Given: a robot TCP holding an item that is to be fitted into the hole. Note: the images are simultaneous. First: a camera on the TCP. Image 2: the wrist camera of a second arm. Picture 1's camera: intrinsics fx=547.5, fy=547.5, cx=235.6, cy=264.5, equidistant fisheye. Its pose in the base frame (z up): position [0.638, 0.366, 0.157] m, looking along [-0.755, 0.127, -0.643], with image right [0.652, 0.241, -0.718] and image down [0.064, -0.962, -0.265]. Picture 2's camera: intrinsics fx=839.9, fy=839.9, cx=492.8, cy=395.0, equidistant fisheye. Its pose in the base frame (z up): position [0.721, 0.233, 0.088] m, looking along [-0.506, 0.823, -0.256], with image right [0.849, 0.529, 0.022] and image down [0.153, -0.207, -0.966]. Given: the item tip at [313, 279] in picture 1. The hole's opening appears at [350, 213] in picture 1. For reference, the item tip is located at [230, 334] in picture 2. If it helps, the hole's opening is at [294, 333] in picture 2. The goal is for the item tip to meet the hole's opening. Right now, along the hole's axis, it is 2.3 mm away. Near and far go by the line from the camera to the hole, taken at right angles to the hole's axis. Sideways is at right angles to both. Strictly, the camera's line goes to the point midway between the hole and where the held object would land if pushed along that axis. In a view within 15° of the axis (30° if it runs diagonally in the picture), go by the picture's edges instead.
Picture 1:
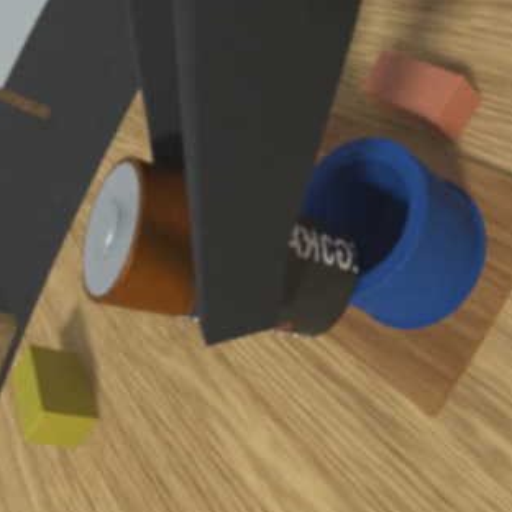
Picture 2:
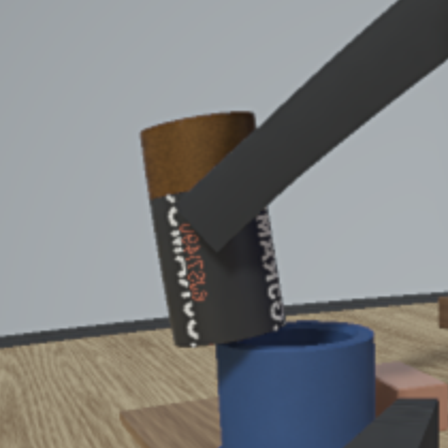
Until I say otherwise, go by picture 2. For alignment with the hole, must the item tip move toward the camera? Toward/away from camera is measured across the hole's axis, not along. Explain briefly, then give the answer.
Picture 2: tip at [230, 334], hole at [294, 333]
Picture 1: tip at [313, 279], hole at [350, 213]
Let g be the gap along the axis, d the offset away from picture 2's camera, and s the offset to the right in picture 2
s ≈ -18.9 mm
In picture 2 it looks 0.5 mm out along the axis: 0.98 g + 0.18 d + 0.01 s = 0.5
In picture 1 it looks -0.2 mm out along the axis: 0.66 g + 0.71 d - 0.24 s = -0.2
Solving: g = 2.3 mm, d = -8.8 mm
Answer: no
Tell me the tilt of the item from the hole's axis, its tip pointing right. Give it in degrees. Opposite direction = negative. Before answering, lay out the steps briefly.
Tip at [230, 334]
50 mm back along its center line: [202, 160]
If it were straight, that would be at [226, 157]
The difference has a component of 24.7 px left
At about 3.55 px/mm, that's 24.7 / 3.55 = 7.0 mm
Its tail end leans asin(7.0 / 50) = 8° that way, so its tip points right
Answer: 8
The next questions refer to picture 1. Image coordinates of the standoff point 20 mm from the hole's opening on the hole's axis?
[305, 187]
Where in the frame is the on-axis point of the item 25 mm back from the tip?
[241, 261]
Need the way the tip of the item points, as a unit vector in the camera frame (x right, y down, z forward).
[0.81, 0.19, 0.56]
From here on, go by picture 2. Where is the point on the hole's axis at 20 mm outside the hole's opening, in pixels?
[293, 266]
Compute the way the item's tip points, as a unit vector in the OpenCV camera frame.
[0.12, 0.96, 0.26]
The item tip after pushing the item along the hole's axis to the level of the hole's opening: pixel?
[230, 342]
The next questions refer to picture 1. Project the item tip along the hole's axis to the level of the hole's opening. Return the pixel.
[318, 281]
